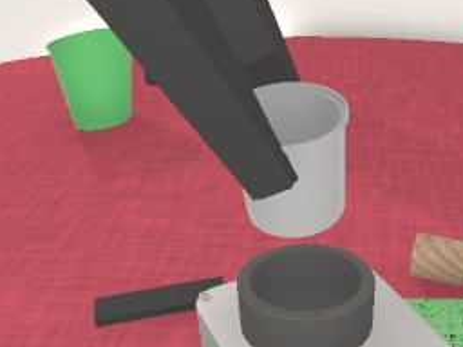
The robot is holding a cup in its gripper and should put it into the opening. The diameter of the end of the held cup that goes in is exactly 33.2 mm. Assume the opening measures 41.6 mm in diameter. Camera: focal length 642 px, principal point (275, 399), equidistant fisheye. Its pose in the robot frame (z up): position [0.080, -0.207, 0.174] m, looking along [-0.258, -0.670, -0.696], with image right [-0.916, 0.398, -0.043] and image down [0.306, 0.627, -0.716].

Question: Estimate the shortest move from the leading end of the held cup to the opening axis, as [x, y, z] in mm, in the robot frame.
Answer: [-2.5, 1.4, 0.0]
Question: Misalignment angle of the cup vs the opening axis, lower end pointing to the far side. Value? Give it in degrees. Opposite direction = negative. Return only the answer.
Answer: 13
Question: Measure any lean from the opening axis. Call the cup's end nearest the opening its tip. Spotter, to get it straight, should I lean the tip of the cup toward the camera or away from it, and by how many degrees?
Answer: Toward the camera, 13°
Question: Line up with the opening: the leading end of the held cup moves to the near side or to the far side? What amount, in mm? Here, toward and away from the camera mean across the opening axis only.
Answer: 0.2 mm to the near side
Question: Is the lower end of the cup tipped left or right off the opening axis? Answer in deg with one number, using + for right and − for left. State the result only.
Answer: 4
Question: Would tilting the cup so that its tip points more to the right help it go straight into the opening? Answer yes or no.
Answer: no
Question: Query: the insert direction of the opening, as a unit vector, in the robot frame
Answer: [0.00, 0.00, -1.00]
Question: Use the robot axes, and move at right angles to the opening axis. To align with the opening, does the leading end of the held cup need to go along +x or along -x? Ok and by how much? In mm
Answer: 2.5 mm -x
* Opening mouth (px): (305, 277)
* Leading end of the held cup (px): (296, 205)
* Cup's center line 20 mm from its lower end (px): (290, 158)
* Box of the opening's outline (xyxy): [249, 249, 361, 311]
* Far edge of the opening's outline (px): (305, 249)
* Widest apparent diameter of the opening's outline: 112 px
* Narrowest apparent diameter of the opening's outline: 62 px
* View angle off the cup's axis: 50 degrees
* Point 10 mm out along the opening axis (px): (305, 254)
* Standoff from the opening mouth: 30.2 mm
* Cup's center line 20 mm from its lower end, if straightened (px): (294, 151)
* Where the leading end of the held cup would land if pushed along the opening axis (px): (298, 277)
